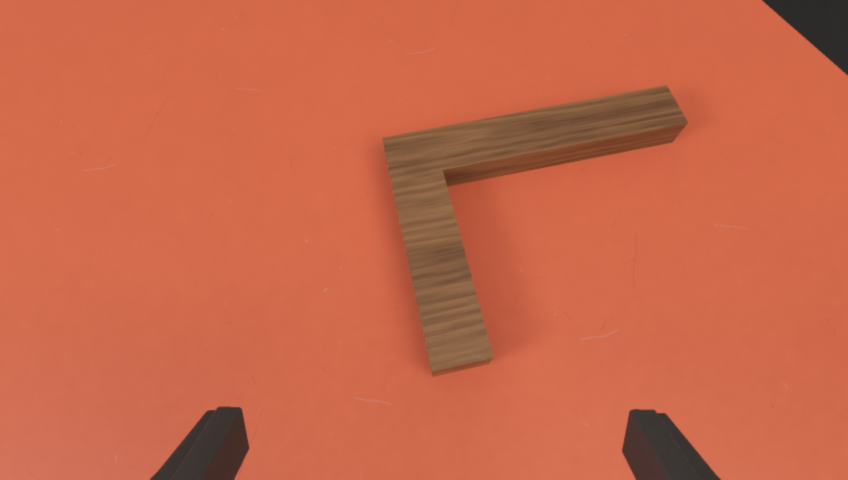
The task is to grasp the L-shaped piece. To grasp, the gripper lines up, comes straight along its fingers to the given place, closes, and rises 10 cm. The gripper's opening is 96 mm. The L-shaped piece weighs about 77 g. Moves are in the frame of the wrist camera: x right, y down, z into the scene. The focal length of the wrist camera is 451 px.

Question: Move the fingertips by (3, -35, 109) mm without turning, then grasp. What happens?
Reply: It's held firmly, and lifts cleanly.
